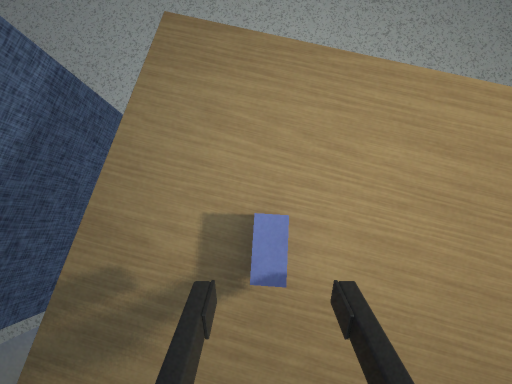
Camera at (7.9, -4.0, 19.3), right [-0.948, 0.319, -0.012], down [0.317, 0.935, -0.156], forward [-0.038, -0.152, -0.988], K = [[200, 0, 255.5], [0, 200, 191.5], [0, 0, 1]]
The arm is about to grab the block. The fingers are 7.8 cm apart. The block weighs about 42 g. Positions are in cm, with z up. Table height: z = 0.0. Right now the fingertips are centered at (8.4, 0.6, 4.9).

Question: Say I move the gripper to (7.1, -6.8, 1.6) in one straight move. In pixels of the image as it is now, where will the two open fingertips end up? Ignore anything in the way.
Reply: (213, 190) and (300, 189)

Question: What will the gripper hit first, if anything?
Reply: Nothing

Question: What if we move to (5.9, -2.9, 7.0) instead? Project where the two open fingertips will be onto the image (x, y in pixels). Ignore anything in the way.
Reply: (231, 229) and (361, 229)

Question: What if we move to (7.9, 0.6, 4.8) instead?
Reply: (223, 288) and (338, 288)

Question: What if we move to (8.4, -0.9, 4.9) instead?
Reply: (209, 268) and (323, 268)
